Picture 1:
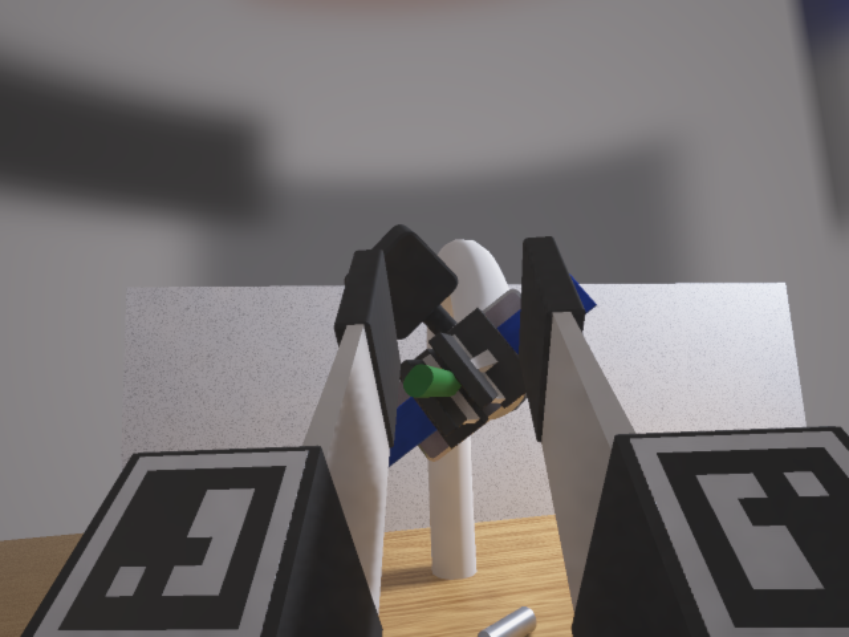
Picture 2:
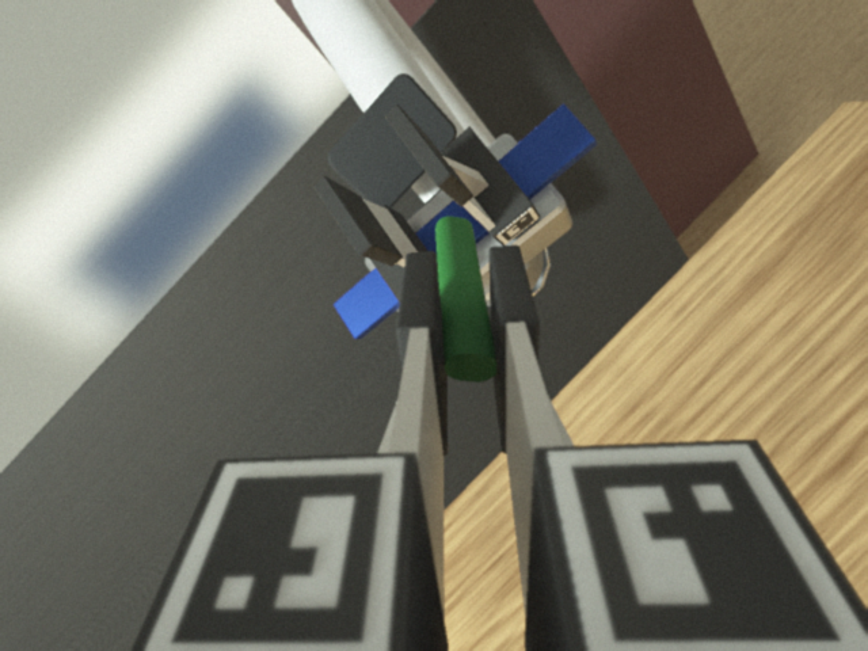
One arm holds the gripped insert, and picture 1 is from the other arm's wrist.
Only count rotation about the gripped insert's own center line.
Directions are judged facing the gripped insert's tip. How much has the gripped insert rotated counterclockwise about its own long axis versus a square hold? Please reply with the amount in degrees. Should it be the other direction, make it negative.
15
